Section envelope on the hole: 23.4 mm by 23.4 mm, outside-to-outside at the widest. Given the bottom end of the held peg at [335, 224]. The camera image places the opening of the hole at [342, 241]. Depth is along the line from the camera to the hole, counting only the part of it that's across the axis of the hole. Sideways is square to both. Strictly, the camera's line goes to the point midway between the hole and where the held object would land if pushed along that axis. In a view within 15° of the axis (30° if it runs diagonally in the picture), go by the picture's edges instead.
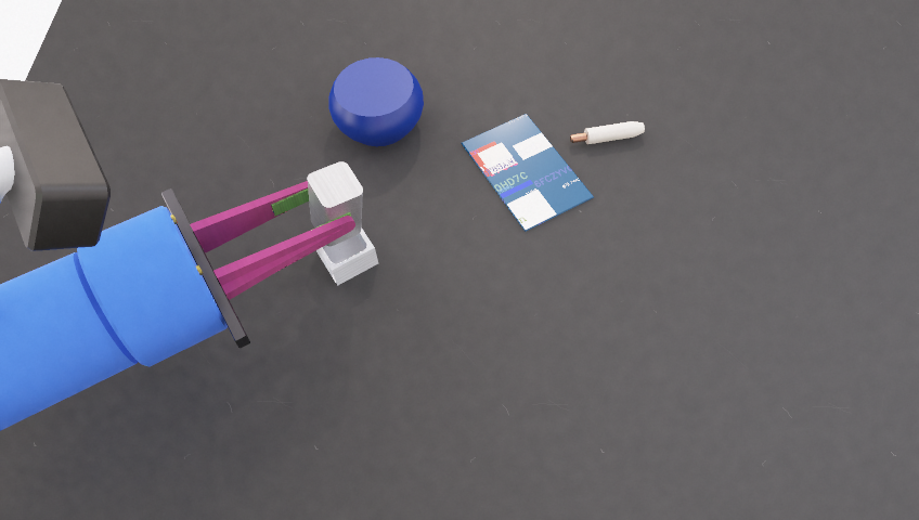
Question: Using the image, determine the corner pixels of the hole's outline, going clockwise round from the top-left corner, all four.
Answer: [315, 236], [350, 218], [368, 246], [333, 265]
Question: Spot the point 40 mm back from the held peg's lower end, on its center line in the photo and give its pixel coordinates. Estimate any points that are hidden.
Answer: [335, 186]
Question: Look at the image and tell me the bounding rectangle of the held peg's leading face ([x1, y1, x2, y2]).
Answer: [308, 201, 363, 248]
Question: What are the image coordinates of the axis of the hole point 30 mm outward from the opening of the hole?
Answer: [333, 213]
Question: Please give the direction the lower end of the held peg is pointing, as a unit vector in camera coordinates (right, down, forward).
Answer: [-0.15, 0.45, 0.88]
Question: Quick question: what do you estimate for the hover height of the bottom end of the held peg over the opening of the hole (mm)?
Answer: 16 mm
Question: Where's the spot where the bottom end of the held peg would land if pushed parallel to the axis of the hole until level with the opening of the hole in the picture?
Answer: [340, 238]
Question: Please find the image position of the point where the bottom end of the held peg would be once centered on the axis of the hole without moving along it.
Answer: [337, 227]
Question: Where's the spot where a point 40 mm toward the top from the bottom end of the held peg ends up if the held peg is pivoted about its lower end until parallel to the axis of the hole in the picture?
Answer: [322, 183]
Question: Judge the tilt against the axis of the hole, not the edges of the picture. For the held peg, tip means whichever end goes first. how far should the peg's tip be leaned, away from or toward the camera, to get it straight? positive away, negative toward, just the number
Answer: -5.4°
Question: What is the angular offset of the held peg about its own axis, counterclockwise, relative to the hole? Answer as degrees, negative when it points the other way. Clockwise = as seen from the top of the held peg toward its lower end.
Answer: 0.0
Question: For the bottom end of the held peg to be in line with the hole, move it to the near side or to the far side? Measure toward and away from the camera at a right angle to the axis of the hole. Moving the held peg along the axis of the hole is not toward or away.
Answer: near side
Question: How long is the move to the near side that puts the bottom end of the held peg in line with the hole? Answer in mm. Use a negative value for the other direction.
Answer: 2
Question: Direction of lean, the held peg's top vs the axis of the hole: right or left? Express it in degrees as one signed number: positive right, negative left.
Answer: 8.4
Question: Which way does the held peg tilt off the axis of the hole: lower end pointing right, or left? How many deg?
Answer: left, 8.4°
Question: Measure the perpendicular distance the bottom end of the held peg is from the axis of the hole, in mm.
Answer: 2 mm
